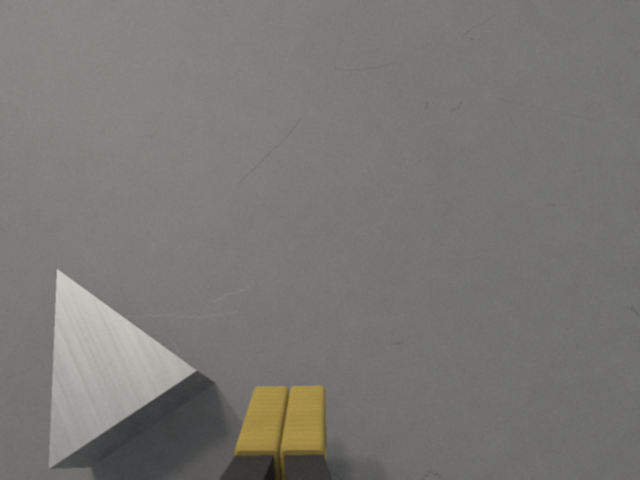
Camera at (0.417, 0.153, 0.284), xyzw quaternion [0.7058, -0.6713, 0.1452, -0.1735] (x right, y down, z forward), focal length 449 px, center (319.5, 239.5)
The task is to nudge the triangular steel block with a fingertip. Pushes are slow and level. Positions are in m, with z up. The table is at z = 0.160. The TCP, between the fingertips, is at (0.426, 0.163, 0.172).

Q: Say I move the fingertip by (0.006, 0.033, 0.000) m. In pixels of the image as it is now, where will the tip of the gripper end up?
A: (158, 378)

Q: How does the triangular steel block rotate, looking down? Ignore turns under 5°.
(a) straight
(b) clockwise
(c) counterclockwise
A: c

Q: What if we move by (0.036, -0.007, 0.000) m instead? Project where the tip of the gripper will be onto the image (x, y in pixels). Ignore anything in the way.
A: (329, 269)
